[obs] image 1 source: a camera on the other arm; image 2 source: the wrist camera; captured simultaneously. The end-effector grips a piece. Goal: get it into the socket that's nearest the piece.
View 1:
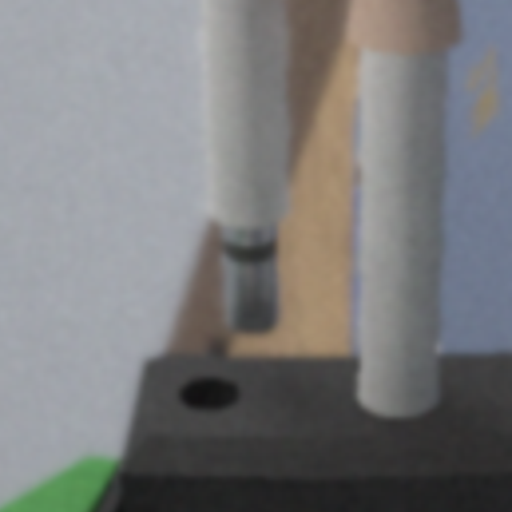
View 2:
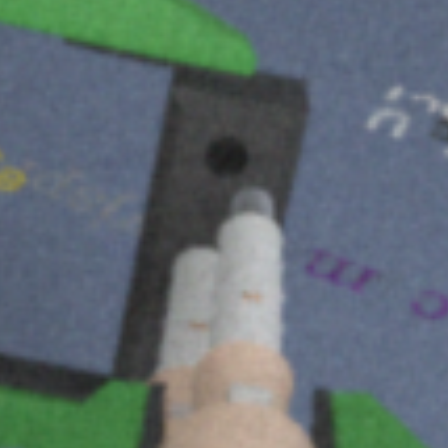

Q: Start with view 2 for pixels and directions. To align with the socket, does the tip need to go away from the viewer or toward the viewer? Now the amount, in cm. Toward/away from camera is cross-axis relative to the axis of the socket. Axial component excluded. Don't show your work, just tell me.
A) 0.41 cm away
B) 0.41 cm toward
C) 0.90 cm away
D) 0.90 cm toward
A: B

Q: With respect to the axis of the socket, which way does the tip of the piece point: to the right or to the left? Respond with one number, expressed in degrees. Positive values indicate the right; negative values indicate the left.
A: 0.5

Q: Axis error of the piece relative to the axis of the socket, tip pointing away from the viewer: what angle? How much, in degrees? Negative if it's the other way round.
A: 0.1

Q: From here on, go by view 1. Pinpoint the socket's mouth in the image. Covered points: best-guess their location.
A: [209, 394]

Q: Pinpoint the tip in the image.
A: [253, 322]

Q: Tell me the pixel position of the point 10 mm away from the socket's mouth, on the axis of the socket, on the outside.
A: [203, 293]

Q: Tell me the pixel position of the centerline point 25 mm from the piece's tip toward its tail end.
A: [244, 47]

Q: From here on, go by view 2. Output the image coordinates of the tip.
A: [252, 205]

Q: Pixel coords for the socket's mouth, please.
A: [227, 157]

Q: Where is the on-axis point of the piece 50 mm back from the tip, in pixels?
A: [239, 423]

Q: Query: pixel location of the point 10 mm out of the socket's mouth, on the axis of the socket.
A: [224, 186]

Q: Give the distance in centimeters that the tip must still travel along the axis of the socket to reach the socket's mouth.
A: 0.49 cm

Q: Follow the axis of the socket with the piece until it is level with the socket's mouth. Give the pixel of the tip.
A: [252, 190]

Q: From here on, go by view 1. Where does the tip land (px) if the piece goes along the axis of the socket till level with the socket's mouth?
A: [255, 370]

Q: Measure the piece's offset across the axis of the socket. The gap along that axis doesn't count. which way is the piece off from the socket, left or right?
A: right

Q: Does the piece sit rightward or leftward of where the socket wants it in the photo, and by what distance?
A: Rightward, 3.9 mm
